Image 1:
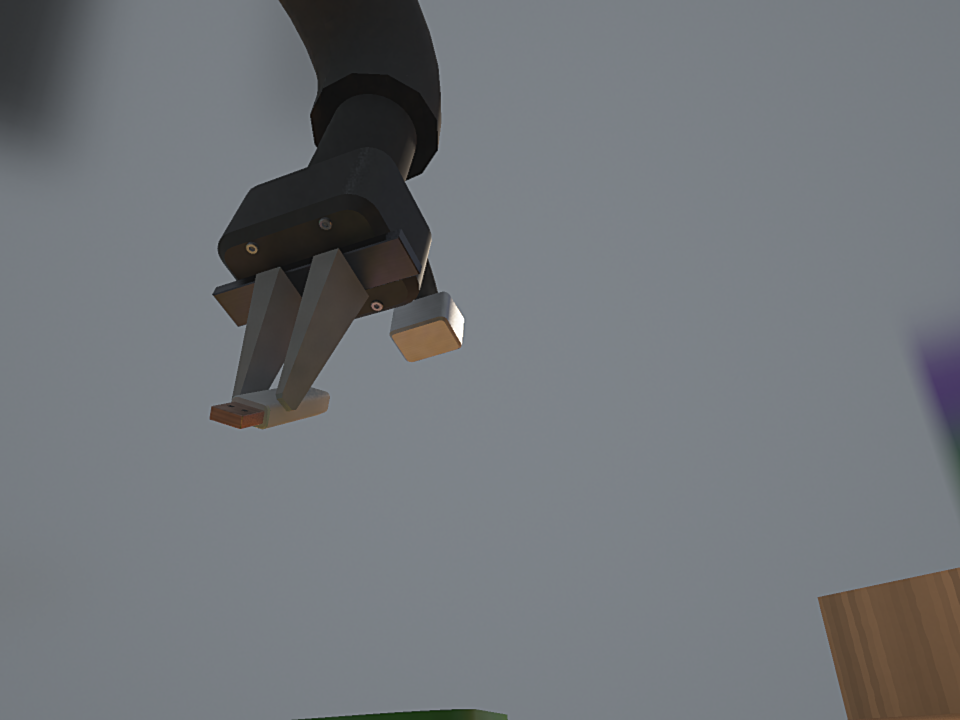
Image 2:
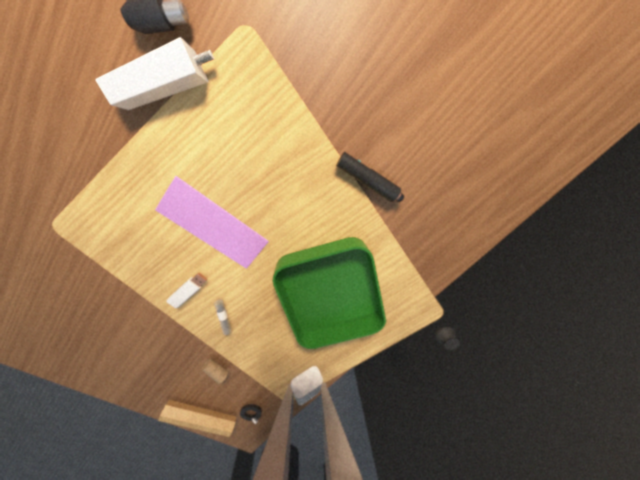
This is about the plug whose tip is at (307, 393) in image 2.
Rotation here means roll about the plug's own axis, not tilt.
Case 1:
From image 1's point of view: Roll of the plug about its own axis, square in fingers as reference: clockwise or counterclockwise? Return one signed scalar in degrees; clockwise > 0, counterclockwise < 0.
27
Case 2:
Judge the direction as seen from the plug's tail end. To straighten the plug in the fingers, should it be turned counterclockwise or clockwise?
clockwise
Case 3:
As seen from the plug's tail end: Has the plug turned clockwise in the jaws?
no
